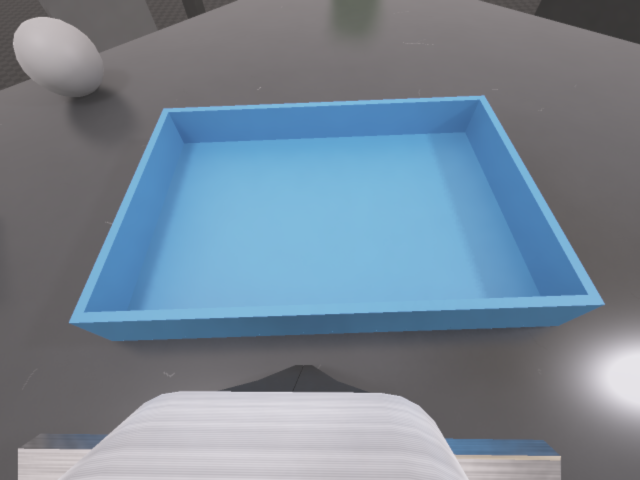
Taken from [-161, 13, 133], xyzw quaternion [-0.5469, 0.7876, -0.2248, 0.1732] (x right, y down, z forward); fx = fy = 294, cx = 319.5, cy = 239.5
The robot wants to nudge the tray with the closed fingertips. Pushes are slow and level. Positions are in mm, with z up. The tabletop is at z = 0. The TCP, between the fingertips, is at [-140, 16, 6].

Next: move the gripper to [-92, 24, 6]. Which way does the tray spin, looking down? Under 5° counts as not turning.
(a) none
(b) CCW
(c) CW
c

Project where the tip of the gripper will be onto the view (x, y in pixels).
[255, 278]

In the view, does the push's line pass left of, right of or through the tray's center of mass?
Left of it

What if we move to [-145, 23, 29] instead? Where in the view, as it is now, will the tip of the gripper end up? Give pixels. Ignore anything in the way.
[282, 387]

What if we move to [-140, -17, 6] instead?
[377, 345]
